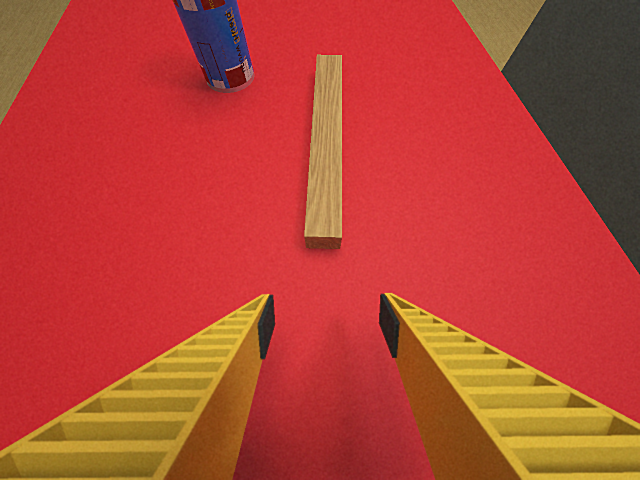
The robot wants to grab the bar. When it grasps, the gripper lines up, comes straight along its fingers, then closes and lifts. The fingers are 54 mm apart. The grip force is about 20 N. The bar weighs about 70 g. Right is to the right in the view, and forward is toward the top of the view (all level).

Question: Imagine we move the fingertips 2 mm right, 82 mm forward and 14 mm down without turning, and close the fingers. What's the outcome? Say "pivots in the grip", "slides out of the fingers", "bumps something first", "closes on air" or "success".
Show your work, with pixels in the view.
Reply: Open fingertips: (289, 193) and (366, 192)
Their height above the table: 32 mm
Way in: clear.
Between the pads: nothing. They close 8 mm short of it.
Answer: closes on air
